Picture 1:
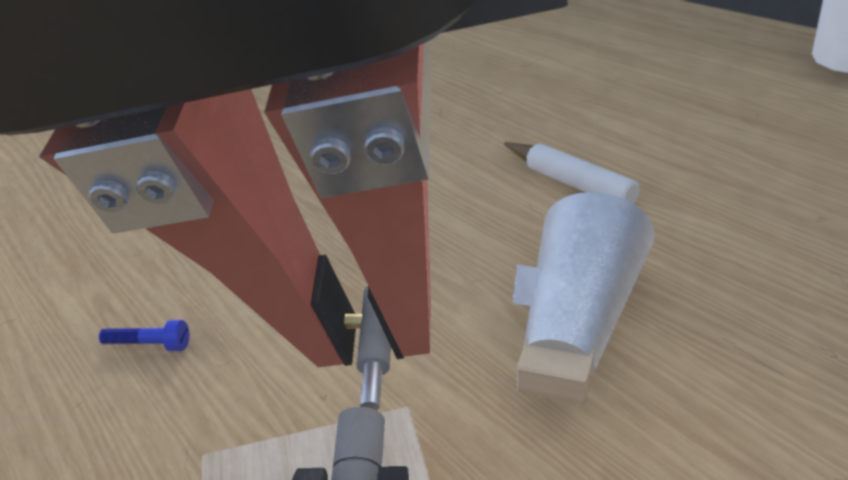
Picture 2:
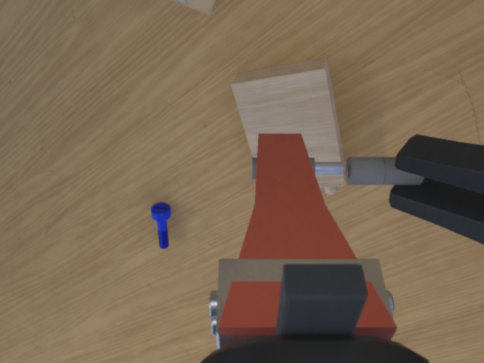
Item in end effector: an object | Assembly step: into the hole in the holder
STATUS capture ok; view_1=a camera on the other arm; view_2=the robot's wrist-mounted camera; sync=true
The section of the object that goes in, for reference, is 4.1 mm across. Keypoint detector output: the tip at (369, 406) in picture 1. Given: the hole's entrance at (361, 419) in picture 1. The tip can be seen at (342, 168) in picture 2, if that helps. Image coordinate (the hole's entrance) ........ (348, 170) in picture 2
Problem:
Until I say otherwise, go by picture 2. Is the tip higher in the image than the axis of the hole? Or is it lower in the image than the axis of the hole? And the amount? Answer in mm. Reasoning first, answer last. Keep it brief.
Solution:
Tip at (342, 168), hole at (348, 170)
Gap along the axis ≈ 2.4 mm
Pushed straight in, it lands at (349, 168)
Its miss has a component of 2.8 px toward the top of the picture
Scale that way ≈ 3.02 px/mm
Offset = 2.8 / 3.02 = 0.9 mm
Answer: higher, 0.9 mm

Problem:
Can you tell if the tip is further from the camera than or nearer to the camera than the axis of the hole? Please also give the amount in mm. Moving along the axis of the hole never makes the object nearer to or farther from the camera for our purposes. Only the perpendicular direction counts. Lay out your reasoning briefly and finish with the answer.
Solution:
Picture 2: tip at (342, 168), hole at (348, 170)
Picture 1: tip at (369, 406), hole at (361, 419)
Let g be the gap along the axis, d the offset away from picture 2's camera, and s the offset downward in picture 2
s ≈ -0.9 mm
In picture 2 it looks 2.0 mm out along the axis: 0.97 g + 0.23 d = 2.0
In picture 1 it looks 2.5 mm out along the axis: 0.87 g - 0.46 d + 0.21 s = 2.5
Solving: g = 2.4 mm, d = -1.3 mm
Answer: nearer, 1.3 mm
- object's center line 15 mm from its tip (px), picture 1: (374, 345)
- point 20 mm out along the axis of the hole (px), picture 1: (368, 337)
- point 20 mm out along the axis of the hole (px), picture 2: (288, 170)
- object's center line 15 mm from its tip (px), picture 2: (296, 168)
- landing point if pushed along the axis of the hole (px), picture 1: (369, 417)
